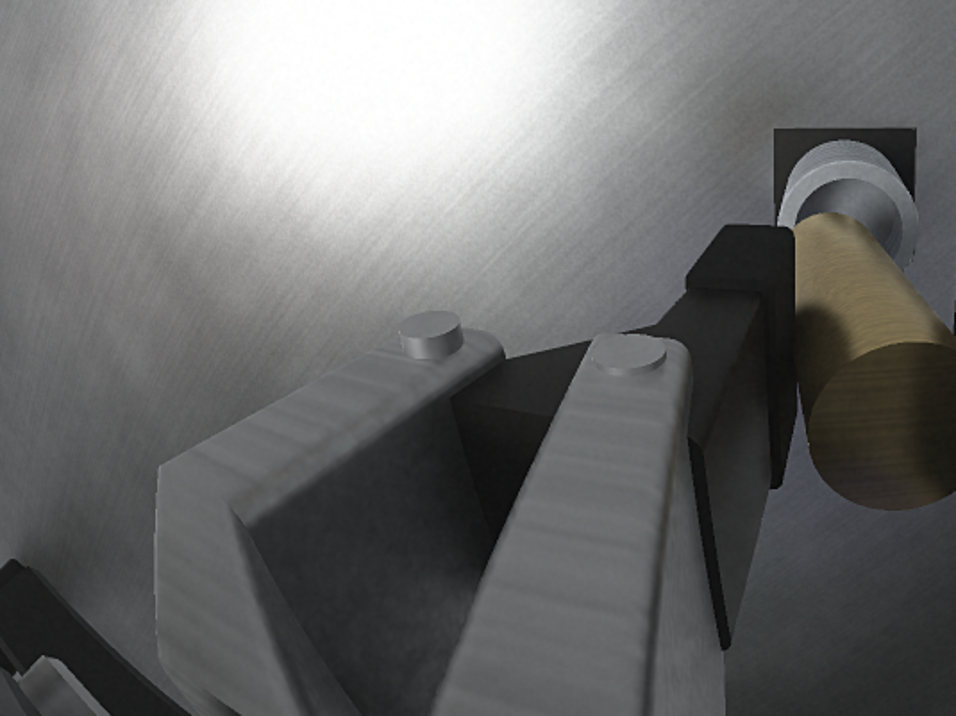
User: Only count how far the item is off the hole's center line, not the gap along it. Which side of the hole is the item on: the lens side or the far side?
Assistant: the far side

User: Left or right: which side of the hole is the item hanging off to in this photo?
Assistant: left

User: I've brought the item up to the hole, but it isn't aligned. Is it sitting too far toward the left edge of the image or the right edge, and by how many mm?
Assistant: The left edge, 3.5 mm

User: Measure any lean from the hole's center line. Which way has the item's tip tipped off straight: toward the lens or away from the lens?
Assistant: Away from the lens, by 2°.

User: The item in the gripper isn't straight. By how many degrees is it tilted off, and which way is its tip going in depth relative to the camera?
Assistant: 2°, tip away from the camera

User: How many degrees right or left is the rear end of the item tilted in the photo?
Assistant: 6° right.
